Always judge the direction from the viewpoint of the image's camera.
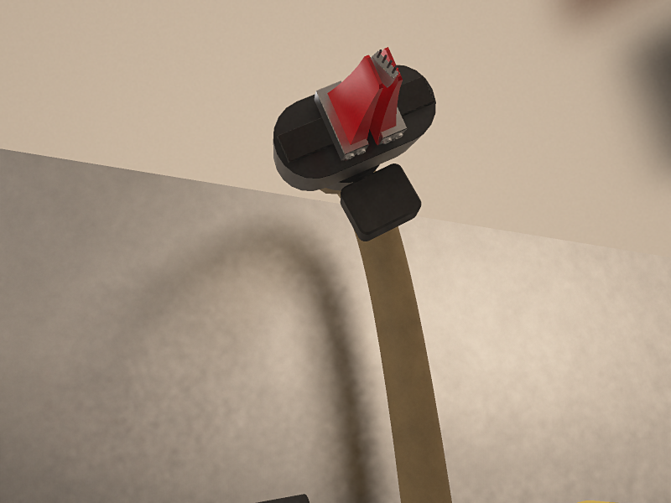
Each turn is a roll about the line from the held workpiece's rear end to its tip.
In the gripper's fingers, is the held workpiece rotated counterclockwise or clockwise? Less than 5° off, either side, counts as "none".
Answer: counterclockwise
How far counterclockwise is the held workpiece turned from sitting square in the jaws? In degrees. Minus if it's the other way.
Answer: 21
